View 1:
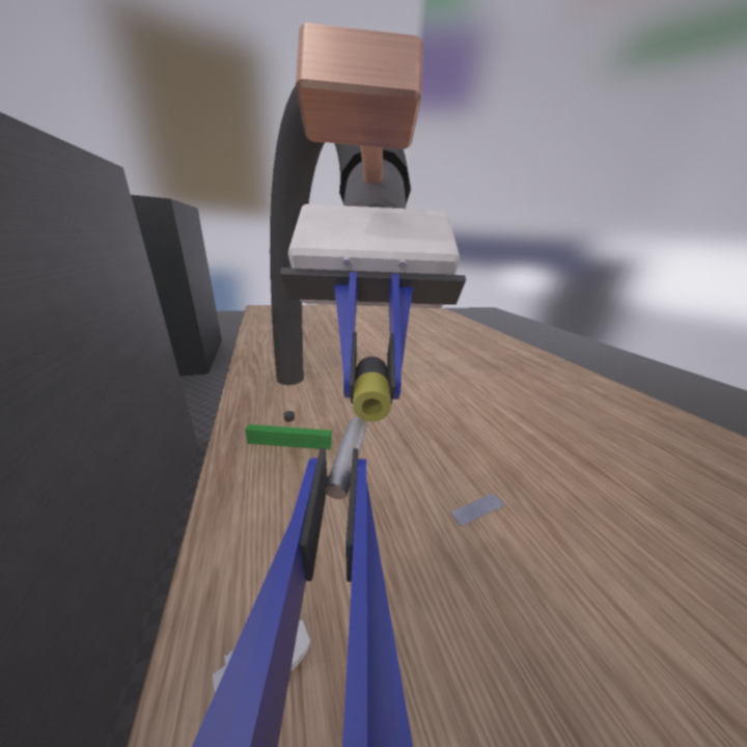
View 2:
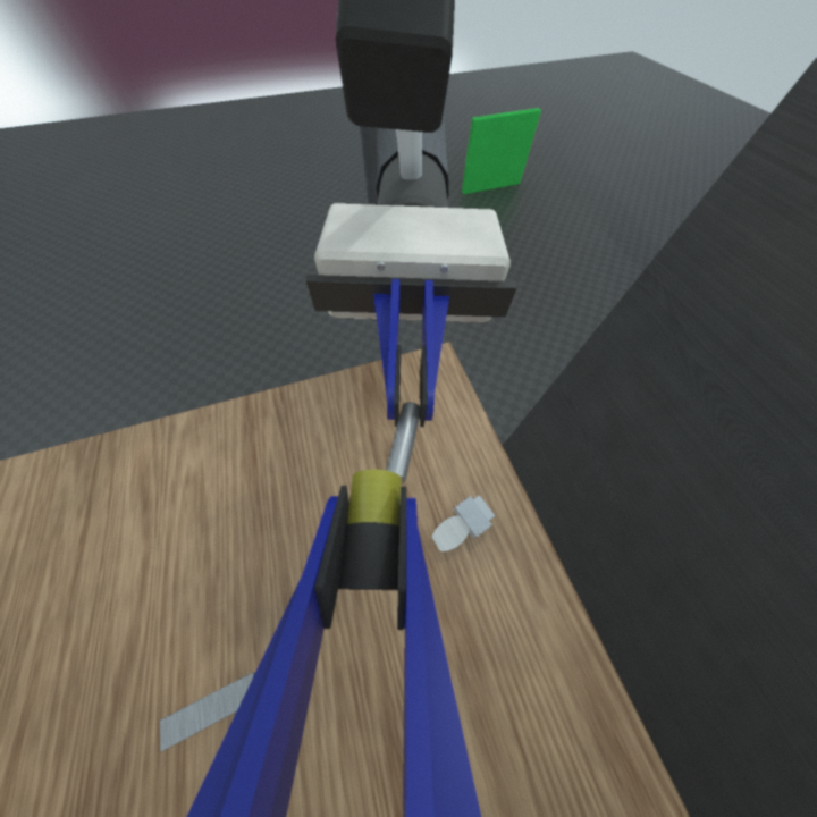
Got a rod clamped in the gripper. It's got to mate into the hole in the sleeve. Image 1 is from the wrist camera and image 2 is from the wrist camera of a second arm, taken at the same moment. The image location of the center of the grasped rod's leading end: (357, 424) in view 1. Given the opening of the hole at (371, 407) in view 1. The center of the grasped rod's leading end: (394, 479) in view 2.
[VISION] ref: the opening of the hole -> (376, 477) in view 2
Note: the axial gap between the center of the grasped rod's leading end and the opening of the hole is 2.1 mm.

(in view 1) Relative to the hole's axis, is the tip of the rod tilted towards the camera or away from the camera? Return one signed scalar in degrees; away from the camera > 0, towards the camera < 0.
-3.0

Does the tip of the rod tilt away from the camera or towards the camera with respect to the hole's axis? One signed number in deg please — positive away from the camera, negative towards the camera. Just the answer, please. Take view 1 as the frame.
-3.0

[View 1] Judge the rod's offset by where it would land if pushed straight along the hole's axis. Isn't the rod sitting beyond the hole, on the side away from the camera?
Yes

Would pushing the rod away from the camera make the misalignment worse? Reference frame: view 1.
Yes
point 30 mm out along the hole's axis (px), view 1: (372, 458)
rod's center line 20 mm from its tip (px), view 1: (346, 458)
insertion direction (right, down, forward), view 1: [-0.01, -0.49, 0.87]
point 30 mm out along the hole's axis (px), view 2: (381, 407)
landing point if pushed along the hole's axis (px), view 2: (394, 485)
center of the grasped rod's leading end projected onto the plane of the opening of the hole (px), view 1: (358, 421)

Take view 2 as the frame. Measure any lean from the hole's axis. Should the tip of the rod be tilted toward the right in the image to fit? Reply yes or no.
yes

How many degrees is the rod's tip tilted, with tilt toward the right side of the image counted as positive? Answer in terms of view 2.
-11.0°
